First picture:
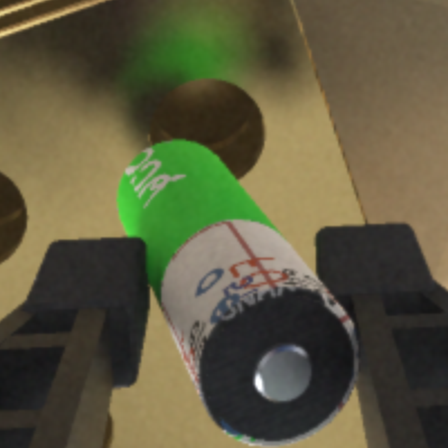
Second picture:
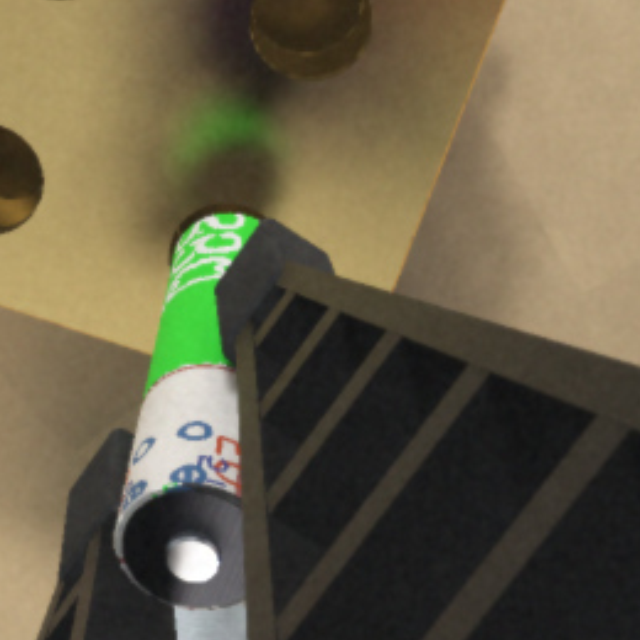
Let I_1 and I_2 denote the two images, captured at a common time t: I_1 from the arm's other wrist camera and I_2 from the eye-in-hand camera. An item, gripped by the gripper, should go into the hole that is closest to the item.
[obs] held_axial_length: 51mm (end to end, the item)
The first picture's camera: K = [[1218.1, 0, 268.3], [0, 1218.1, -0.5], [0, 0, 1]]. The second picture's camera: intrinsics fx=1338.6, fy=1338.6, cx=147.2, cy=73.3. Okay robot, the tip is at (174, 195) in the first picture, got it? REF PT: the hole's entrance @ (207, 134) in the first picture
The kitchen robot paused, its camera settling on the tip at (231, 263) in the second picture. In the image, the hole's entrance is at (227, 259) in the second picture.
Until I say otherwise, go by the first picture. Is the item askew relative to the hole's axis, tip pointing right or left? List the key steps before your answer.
Tip at (174, 195)
50 mm back along its center line: (281, 369)
If it were straight, that would be at (185, 410)
The difference has a component of 99.9 px right
At about 11.93 px/mm, that's 99.9 / 11.93 = 8.4 mm
Its back end leans asin(8.4 / 50) = 10° that way, so its tip points left
Answer: left
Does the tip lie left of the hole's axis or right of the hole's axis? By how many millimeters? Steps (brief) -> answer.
Tip at (174, 195), hole at (207, 134)
Gap along the axis ≈ 16.1 mm
Pushed straight in, it lands at (172, 153)
Its miss has a component of 37.2 px left
Scale that way ≈ 7.35 px/mm
Offset = 37.2 / 7.35 = 5.1 mm
Answer: 5.1 mm left
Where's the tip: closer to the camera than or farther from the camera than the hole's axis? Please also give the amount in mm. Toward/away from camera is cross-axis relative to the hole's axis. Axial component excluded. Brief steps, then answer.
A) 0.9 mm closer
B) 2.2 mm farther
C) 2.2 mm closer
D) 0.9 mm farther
The first picture: tip at (174, 195), hole at (207, 134)
The second picture: tip at (231, 263), hole at (227, 259)
Let g be the gap along the axis, d the offset away from the first picture's camera, and s the offset to the right in the first picture
s ≈ -5.1 mm
In the first picture it looks 6.8 mm out along the axis: 0.31 g + 0.95 d + 0.05 s = 6.8
In the second picture it looks 0.5 mm out along the axis: 0.35 g - 0.45 d + 0.82 s = 0.5
Solving: g = 16.1 mm, d = 2.2 mm
Answer: B
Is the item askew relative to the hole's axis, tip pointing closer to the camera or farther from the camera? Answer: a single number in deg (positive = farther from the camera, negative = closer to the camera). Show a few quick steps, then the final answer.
Tip at (174, 195)
50 mm back along its center line: (281, 369)
If it were straight, that would be at (185, 410)
The difference has a component of 24.4 px closer to the camera
At about 10.85 px/mm, that's 24.4 / 10.85 = 2.2 mm
Its back end leans asin(2.2 / 50) = 3° that way, so its tip points farther from the camera
Answer: +3
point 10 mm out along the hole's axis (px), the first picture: (211, 158)
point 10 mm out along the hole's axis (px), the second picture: (225, 286)
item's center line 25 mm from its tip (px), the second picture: (215, 384)
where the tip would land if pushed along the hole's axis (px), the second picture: (233, 221)
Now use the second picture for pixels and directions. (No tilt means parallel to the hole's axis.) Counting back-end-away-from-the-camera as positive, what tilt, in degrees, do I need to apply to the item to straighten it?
-10 degrees
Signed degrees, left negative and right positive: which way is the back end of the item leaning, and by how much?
-2°
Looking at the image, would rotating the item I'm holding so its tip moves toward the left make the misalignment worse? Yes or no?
No
